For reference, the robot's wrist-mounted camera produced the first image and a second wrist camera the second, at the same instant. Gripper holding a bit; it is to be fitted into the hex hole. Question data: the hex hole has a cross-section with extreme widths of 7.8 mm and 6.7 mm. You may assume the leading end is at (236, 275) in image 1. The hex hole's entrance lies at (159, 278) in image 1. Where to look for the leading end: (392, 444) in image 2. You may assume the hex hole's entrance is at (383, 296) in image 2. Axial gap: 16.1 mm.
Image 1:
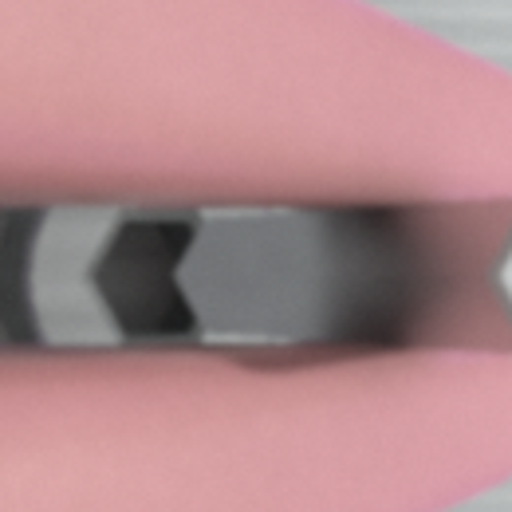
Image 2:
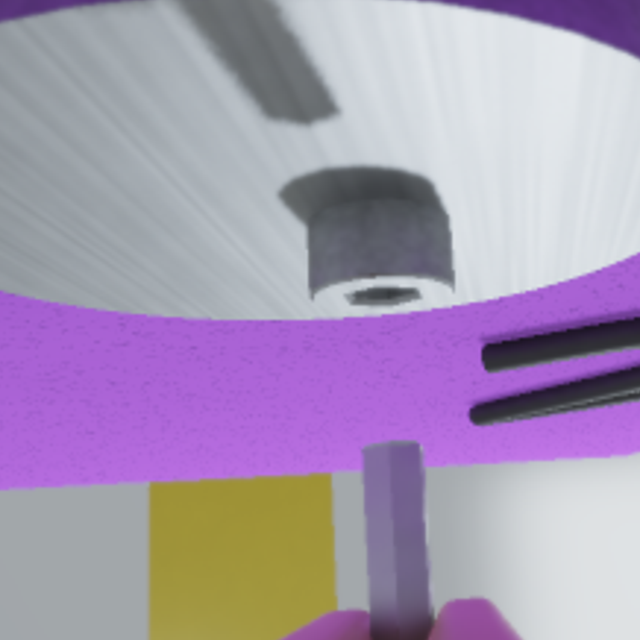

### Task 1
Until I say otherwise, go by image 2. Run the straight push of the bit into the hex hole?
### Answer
Yes. It's lined up and straight, so push it straight in.
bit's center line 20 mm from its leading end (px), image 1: (359, 275)
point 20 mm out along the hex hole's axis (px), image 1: (260, 278)
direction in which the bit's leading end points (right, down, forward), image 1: [-0.35, 0.00, 0.94]
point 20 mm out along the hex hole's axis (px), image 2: (393, 481)
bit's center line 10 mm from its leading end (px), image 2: (398, 541)
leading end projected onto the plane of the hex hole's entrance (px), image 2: (384, 296)
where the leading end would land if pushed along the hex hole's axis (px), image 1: (157, 275)
